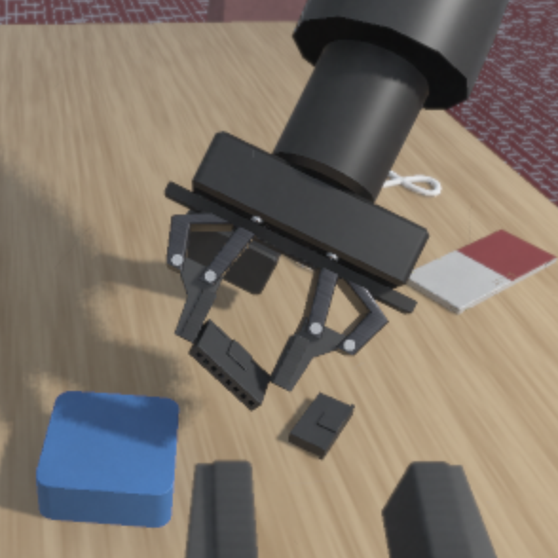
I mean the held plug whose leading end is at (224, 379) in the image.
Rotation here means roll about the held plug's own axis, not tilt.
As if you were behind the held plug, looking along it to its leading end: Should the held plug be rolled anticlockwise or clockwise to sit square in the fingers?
clockwise
